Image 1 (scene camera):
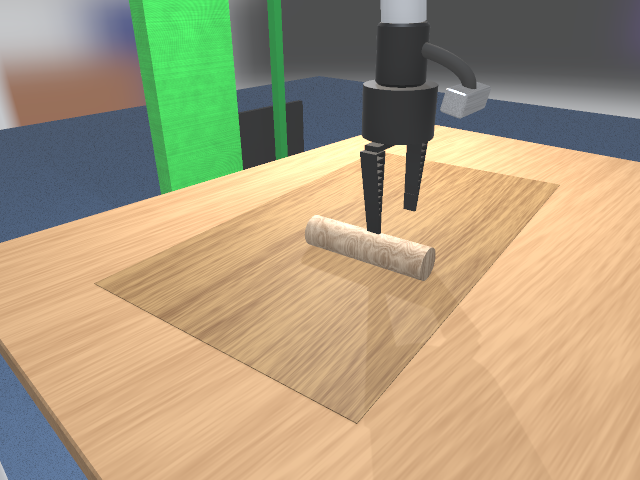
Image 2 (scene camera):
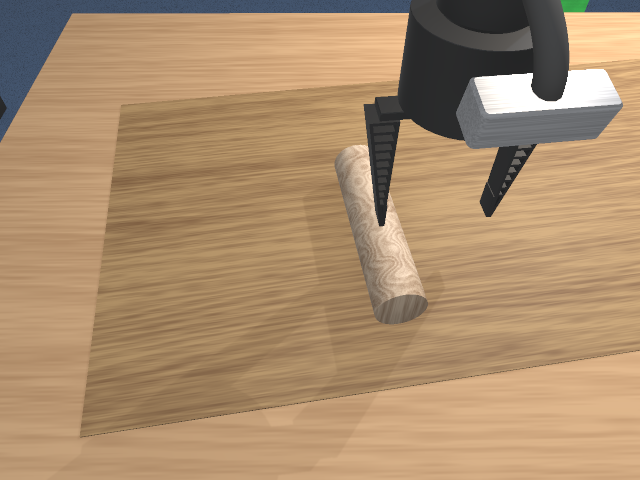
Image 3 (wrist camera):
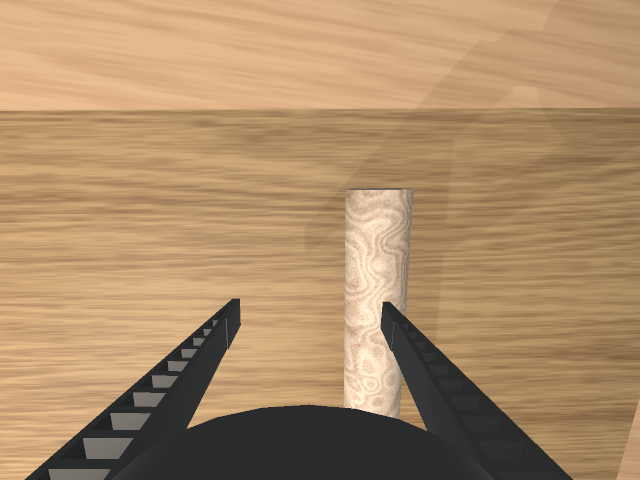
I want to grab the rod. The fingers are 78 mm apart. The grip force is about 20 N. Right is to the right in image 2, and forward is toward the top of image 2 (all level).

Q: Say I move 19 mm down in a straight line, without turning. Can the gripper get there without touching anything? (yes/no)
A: no
